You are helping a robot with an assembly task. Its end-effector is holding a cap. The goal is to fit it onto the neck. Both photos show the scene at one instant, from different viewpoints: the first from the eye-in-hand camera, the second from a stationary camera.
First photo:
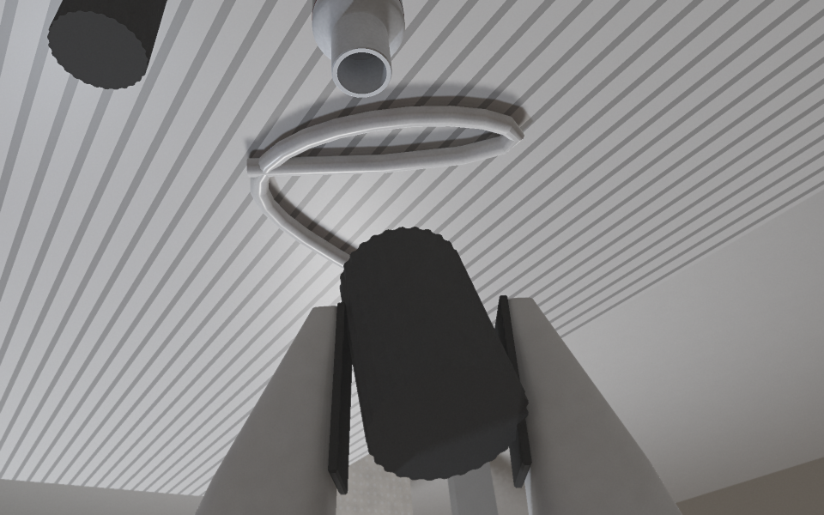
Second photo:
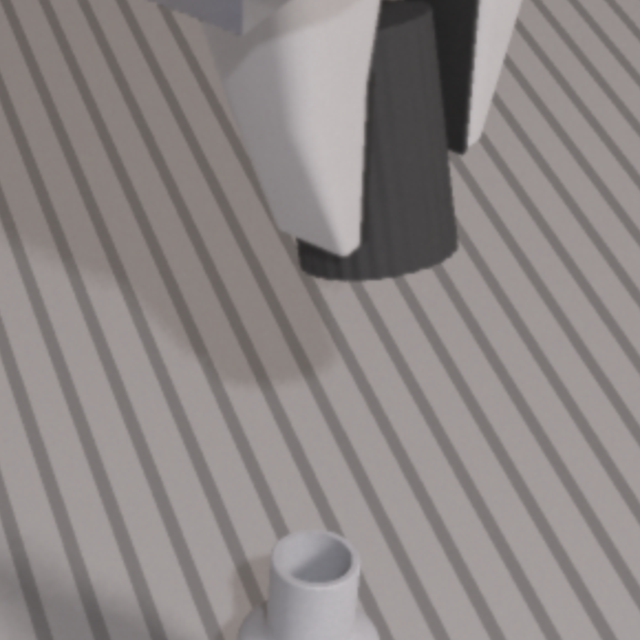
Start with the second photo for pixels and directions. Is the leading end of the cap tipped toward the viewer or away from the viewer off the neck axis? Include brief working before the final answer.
If it were straight, the cap would be seen about 56° from end-on
It's seen about 73° from end-on
Its tail end leans 73 - 56 = 17° away from the viewer, so its leading end points toward the viewer
So: toward

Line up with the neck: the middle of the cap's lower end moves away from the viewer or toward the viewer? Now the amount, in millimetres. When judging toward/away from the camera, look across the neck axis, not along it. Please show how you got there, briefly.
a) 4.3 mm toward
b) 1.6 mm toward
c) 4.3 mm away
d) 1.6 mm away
The second photo: leading end at (378, 255), neck at (315, 557)
The first photo: leading end at (401, 279), neck at (362, 73)
Let g be the gap along the axis, d the offset away from the second photo's camera, and s the offset to the right in the second photo
s ≈ 4.8 mm
In the second photo it looks 38.3 mm out along the axis: 0.75 g + 0.67 d - 0.01 s = 38.3
In the first photo it looks 31.9 mm out along the axis: 0.59 g - 0.44 d + 0.68 s = 31.9
Solving: g = 49.7 mm, d = 1.6 mm
So: b

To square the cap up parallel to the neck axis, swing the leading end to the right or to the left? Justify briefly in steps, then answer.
Leading end at (378, 255)
10 mm back along its center line: (369, 177)
If it were straight, that would be at (385, 186)
The difference has a component of 16.9 px to the left
At about 8.16 px/mm, that's 16.9 / 8.16 = 2.1 mm
Its tail end leans asin(2.1 / 10) = 12° that way, so its leading end points to the right
So: left

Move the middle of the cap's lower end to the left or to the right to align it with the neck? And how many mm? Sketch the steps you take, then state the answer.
Leading end at (378, 255), neck at (315, 557)
Gap along the axis ≈ 49.8 mm
Pushed straight on, it lands at (350, 552)
Its miss has a component of 34.5 px to the right
Scale that way ≈ 7.2 px/mm
Offset = 34.5 / 7.2 = 4.8 mm
So: left, 4.8 mm

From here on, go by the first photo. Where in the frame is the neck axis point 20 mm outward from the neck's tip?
(366, 140)

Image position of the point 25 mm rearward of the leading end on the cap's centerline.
(439, 396)

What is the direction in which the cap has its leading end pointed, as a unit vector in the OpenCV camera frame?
[-0.20, -0.54, 0.82]

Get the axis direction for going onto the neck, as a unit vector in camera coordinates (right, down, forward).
[-0.09, -0.79, 0.60]

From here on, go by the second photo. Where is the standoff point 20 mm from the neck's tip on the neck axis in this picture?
(324, 446)

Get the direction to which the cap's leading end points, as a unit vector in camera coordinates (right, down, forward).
[0.14, 0.91, 0.38]

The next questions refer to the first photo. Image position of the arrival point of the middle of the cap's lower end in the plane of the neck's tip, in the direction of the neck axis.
(382, 84)

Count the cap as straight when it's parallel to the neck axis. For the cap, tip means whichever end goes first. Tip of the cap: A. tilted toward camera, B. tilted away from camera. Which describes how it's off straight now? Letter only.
B
